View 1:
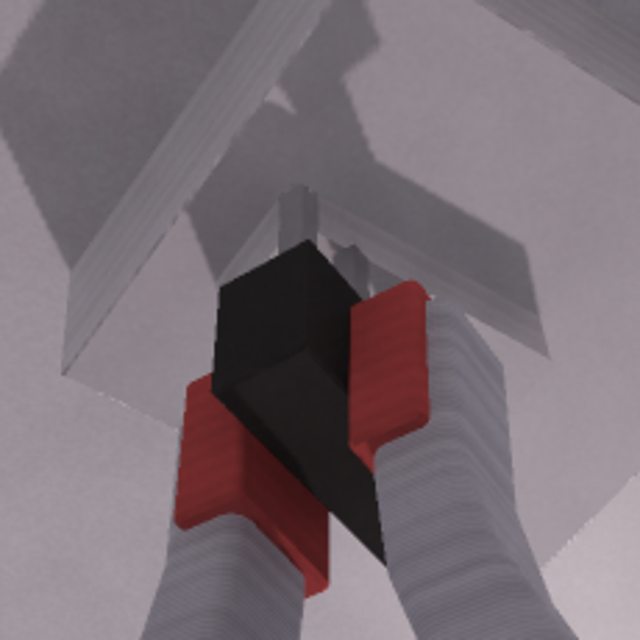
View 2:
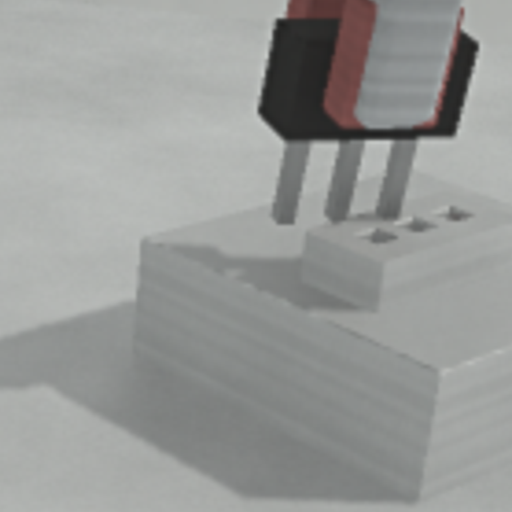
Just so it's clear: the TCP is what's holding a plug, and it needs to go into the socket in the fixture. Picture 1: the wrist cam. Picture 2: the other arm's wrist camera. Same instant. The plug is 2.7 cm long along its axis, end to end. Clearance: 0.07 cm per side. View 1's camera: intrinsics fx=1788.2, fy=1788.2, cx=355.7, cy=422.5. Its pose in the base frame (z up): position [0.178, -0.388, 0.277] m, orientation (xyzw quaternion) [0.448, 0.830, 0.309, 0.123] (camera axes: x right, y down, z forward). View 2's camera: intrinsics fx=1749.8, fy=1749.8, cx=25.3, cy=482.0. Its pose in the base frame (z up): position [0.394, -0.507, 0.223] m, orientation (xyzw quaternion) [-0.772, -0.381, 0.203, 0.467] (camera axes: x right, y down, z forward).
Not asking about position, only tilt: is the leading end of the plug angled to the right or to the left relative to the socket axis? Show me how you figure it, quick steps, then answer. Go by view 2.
Leading end at (335, 218)
10 mm back along its center line: (350, 150)
If it were straight, that would be at (344, 147)
The difference has a component of 6.5 px to the right
At about 7.56 px/mm, that's 6.5 / 7.56 = 0.9 mm
Its tail end leans asin(0.9 / 10) = 5° that way, so its leading end points to the left
Answer: left

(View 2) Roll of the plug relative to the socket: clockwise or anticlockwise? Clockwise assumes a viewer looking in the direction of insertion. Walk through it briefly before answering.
Across its leading end, its midline runs from (274, 220) to (394, 215)
Matched to the socket, that would run from (288, 231) to (379, 205)
So it's rolled about 21° clockwise
Answer: clockwise

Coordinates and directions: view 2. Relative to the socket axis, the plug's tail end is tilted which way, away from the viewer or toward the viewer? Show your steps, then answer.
Leading end at (335, 218)
10 mm back along its center line: (350, 150)
If it were straight, that would be at (344, 147)
The difference has a component of 1.8 px toward the viewer
At about 2.27 px/mm, that's 1.8 / 2.27 = 0.8 mm
Its tail end leans asin(0.8 / 10) = 5° that way, so its leading end points away from the viewer
Answer: toward

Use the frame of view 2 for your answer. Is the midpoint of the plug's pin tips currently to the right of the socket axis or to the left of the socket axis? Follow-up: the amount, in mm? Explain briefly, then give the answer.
Leading end at (335, 218), socket at (415, 224)
Gap along the axis ≈ 0.6 mm
Pushed straight in, it lands at (334, 222)
Its miss has a component of 80.2 px to the left
Scale that way ≈ 7.41 px/mm
Offset = 80.2 / 7.41 = 10.8 mm
Answer: left, 10.8 mm

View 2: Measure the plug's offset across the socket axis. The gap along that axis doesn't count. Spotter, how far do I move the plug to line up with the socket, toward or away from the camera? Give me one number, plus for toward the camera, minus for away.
-2.9 mm

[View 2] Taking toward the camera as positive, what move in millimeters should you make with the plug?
-2.9 mm

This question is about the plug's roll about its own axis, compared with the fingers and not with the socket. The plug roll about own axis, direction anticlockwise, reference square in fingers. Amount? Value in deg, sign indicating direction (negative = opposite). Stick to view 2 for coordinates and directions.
+3
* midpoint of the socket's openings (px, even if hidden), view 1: (387, 347)
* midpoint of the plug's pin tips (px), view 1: (350, 257)
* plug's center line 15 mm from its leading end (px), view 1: (350, 368)
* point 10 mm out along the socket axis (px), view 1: (397, 412)
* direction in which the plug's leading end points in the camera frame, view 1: [0.00, -0.69, 0.72]
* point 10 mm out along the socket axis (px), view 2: (426, 154)
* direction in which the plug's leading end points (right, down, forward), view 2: [-0.11, 0.82, 0.56]
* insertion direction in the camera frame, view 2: [-0.04, 0.88, 0.48]
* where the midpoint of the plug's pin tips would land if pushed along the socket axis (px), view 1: (350, 254)

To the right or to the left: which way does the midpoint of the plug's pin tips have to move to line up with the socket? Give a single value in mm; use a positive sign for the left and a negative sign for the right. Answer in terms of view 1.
-2.2

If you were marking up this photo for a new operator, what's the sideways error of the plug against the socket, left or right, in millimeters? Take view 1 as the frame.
Left, 2.2 mm

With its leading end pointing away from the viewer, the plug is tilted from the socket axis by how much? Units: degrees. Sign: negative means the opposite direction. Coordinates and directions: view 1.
-5
